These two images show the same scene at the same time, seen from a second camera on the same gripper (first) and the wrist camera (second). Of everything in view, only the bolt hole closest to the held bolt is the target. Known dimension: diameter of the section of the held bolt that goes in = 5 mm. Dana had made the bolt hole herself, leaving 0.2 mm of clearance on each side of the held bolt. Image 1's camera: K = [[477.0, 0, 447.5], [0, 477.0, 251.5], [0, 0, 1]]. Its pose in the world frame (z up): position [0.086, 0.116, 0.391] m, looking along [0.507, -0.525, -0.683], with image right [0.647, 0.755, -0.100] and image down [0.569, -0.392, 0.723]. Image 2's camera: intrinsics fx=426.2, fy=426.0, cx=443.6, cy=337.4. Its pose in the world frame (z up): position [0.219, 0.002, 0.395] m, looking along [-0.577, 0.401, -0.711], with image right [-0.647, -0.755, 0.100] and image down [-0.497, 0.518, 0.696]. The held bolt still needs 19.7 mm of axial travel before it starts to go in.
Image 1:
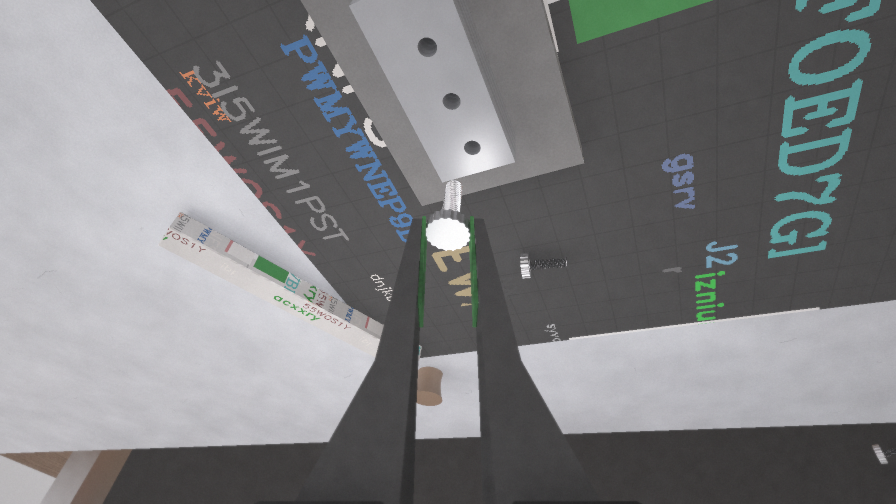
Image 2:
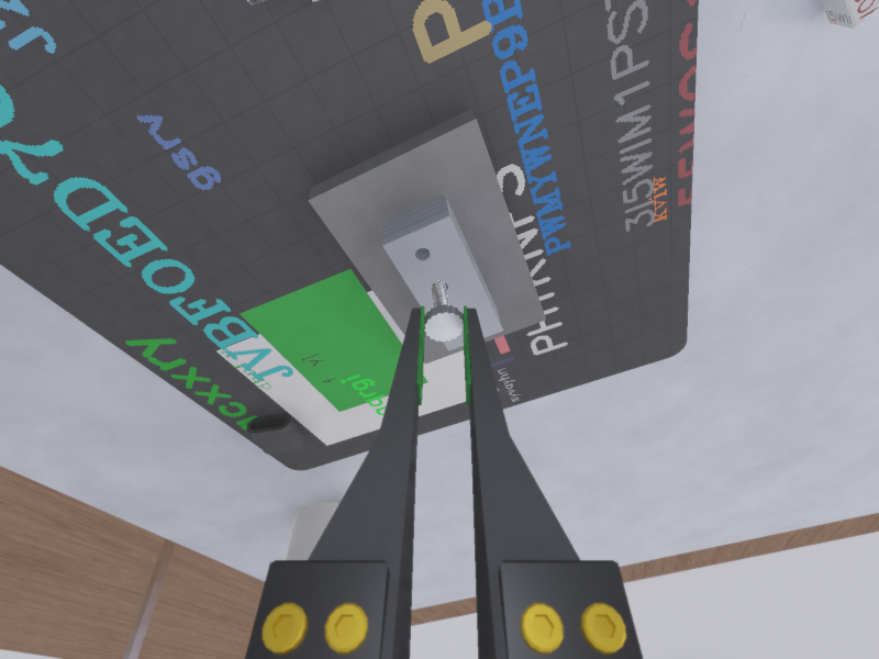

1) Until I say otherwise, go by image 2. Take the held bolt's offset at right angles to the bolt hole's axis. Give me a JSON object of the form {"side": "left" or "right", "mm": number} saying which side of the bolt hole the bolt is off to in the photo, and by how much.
{"side": "right", "mm": 4}
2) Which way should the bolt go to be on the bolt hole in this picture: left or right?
left
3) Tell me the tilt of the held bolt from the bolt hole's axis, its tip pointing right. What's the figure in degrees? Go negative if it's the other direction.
0.0
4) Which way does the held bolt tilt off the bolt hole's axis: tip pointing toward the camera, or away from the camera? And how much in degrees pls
0.0°
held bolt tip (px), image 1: (454, 186)
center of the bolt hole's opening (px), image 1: (472, 147)
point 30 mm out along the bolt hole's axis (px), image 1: (465, 209)
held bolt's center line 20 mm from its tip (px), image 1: (447, 233)
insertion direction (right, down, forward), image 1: [0.10, -0.72, 0.68]
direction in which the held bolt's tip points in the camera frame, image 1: [0.10, -0.72, 0.68]
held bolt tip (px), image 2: (438, 286)
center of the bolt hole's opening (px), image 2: (422, 254)
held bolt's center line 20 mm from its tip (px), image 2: (444, 326)
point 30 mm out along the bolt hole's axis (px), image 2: (428, 307)
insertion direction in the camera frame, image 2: [-0.10, -0.70, 0.71]
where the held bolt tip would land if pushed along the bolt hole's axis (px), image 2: (433, 253)
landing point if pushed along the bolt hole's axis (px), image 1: (460, 147)
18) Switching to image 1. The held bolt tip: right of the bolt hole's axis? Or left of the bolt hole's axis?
left
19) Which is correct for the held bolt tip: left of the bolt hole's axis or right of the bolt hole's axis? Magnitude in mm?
left, 4 mm
